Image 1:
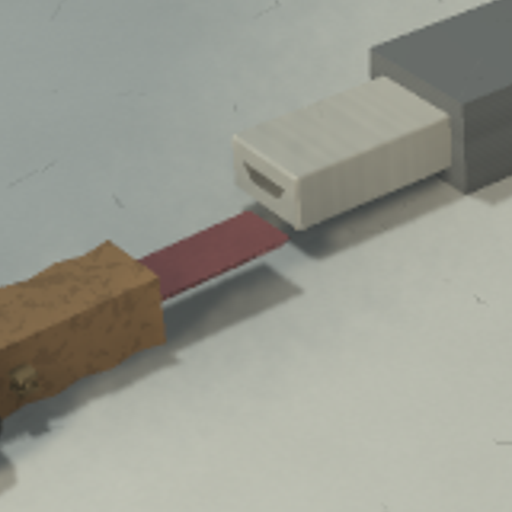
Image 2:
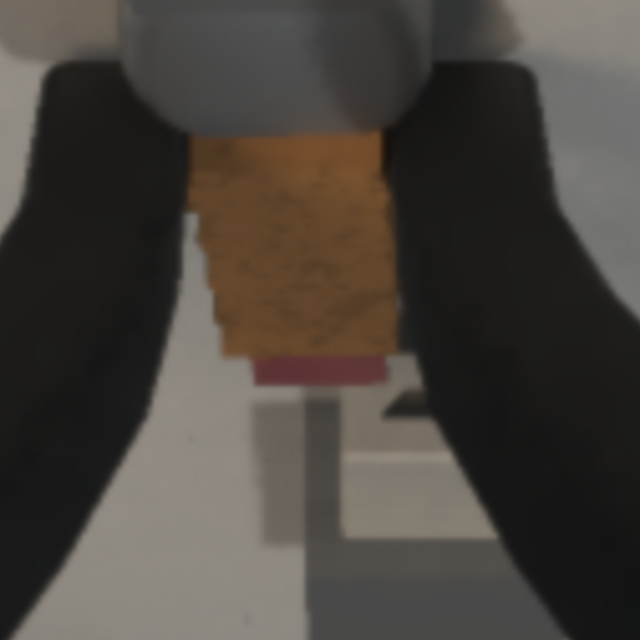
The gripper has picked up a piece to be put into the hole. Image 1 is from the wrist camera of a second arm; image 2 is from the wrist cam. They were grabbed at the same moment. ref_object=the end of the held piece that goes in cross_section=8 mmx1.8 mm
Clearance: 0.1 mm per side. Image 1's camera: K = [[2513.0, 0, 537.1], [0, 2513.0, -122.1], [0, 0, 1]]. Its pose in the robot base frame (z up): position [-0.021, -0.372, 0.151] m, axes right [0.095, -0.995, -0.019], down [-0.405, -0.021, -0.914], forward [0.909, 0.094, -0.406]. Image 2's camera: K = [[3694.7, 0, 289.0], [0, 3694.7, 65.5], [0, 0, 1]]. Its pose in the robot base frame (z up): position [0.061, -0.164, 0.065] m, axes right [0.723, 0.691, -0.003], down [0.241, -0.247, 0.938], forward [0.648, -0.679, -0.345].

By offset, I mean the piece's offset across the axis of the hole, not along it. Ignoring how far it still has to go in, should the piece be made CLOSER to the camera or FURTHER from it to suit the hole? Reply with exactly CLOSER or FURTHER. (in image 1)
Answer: FURTHER

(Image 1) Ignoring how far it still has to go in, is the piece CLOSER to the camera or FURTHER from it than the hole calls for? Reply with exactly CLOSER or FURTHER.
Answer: CLOSER

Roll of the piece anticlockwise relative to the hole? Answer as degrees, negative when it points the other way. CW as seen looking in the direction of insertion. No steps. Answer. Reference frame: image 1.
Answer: 0

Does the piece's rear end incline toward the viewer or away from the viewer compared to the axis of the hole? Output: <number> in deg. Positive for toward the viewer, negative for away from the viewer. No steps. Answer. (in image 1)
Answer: 1

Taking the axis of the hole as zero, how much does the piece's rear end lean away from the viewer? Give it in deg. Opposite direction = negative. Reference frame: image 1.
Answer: -1

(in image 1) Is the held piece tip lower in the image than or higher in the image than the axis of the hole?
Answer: lower

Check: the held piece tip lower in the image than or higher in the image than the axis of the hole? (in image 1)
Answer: lower

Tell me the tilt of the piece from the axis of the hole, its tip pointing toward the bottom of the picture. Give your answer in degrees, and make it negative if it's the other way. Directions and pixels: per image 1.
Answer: -2

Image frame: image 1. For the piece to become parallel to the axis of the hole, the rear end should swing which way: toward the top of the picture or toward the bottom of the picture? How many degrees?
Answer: 2° up
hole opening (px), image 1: (264, 182)
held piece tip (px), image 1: (270, 230)
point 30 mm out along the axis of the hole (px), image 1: (26, 279)
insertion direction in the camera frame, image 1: [0.77, -0.27, 0.57]
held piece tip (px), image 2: (321, 371)
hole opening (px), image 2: (448, 403)
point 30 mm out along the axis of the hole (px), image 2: (461, 257)
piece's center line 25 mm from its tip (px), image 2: (304, 240)
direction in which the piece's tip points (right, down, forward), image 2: [0.05, 0.36, 0.93]
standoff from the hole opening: 4 mm
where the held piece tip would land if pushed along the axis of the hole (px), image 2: (322, 391)
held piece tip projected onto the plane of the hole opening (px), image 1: (303, 216)

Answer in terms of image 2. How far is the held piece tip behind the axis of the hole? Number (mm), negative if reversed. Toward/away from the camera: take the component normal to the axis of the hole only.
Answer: 1
